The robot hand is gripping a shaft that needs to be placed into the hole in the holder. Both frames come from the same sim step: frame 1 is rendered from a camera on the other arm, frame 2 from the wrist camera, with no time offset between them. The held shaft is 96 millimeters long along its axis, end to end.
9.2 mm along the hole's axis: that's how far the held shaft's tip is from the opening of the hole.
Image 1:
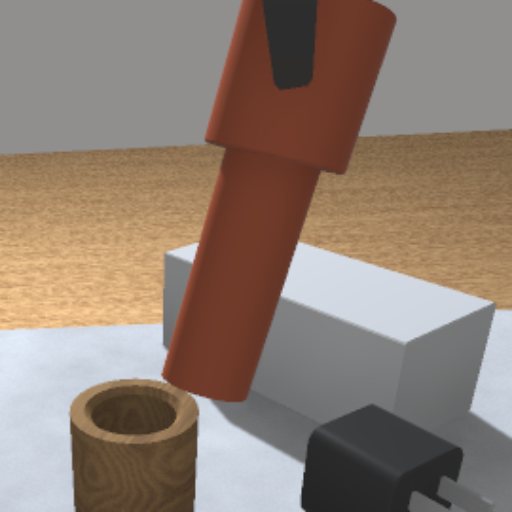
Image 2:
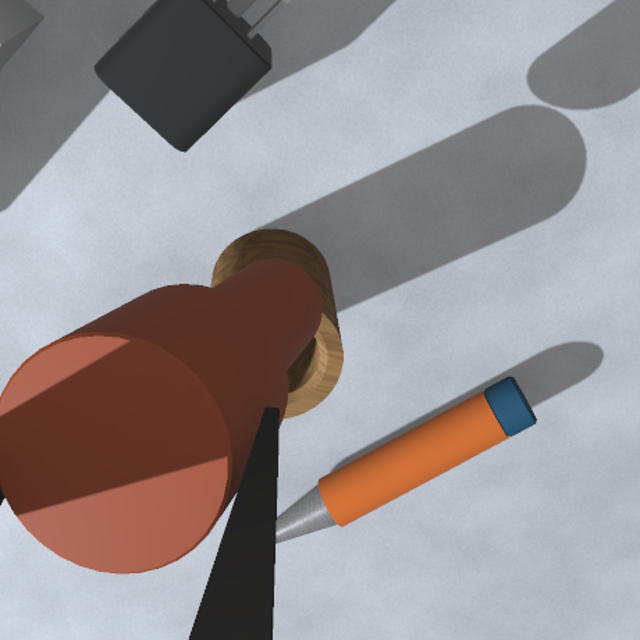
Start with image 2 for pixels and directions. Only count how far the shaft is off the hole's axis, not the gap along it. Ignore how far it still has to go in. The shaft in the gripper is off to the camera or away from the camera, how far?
To the camera, 20 mm.

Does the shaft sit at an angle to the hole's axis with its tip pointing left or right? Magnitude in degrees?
14° right

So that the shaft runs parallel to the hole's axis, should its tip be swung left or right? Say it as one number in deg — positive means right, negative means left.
-14

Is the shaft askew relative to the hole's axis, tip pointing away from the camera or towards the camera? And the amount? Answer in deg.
13° away

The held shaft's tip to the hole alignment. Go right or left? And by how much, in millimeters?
1 mm left
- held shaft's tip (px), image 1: [204, 385]
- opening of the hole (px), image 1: [133, 409]
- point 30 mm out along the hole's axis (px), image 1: [133, 312]
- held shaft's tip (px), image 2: [274, 307]
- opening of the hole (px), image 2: [273, 359]
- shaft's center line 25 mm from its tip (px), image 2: [246, 332]
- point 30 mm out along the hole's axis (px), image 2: [274, 423]
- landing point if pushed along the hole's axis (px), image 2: [273, 291]
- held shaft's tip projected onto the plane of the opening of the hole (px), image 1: [202, 414]

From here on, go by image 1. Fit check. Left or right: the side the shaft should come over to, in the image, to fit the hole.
Left
